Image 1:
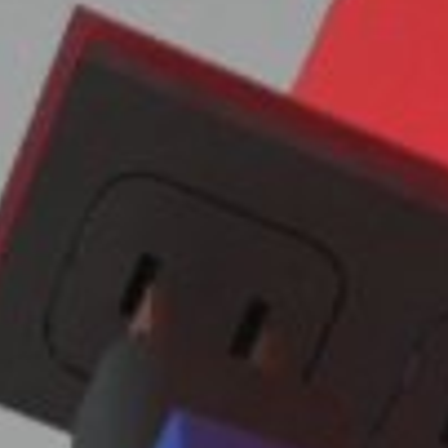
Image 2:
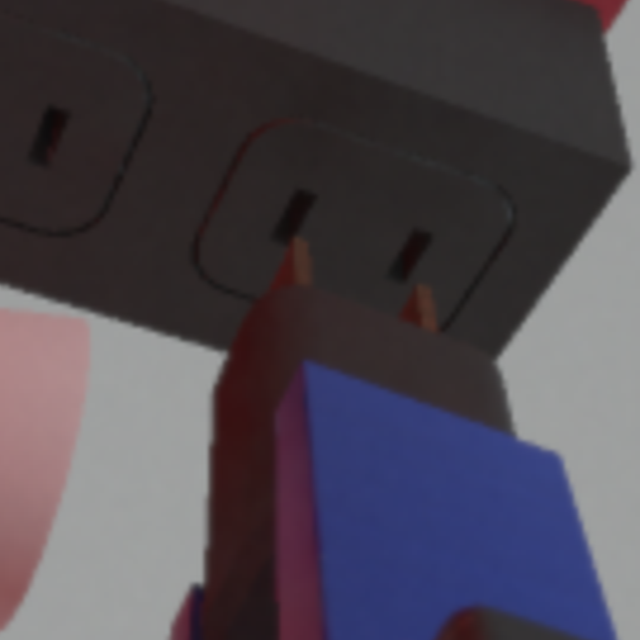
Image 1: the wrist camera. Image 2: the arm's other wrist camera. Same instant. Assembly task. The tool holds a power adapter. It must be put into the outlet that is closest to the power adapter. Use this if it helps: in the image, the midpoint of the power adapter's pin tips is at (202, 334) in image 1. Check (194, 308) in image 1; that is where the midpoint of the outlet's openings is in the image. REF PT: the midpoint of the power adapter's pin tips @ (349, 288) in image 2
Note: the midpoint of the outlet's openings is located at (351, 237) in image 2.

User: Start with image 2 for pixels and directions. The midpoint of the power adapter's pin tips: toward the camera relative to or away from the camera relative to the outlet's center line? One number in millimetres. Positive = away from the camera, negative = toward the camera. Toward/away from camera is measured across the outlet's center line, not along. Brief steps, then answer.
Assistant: Image 2: tip at (349, 288), outlet at (351, 237)
Image 1: tip at (202, 334), outlet at (194, 308)
Let g be the gap along the axis, d the offset away from image 2's camera, and s the offset to the right in image 2
s ≈ -0.5 mm
In image 2 it looks 4.8 mm out along the axis: 0.64 g + 0.77 d = 4.8
In image 1 it looks 2.7 mm out along the axis: 0.22 g - 0.97 d - 0.08 s = 2.7
Solving: g = 8.5 mm, d = -0.8 mm
=> -0.8
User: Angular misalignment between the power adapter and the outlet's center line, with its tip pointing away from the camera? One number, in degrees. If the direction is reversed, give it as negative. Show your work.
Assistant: If it were straight, the power adapter would be seen about 41° from end-on
It's seen about 28° from end-on
Its tail end leans 41 - 28 = 13° toward the camera, so its tip points away from the camera
=> 13
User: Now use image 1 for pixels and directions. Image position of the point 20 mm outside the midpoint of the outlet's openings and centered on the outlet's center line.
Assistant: (200, 354)
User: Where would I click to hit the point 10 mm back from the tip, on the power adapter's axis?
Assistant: (205, 381)
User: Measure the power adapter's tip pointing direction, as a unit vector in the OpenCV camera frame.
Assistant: [0.01, -0.56, 0.83]
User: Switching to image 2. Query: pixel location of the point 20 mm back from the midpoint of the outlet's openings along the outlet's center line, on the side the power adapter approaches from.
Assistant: (358, 377)
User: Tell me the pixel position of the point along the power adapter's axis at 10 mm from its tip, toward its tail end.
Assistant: (353, 339)
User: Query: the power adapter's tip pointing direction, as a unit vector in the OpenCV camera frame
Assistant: [0.01, -0.56, 0.83]
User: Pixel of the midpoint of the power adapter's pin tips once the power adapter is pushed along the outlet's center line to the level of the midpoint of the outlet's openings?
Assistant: (346, 231)
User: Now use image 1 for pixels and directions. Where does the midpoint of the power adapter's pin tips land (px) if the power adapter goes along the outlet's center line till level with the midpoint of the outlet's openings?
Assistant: (199, 315)
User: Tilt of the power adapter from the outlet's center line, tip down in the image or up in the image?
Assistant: Up
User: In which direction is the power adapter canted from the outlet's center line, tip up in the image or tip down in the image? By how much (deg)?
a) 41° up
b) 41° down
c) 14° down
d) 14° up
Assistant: d
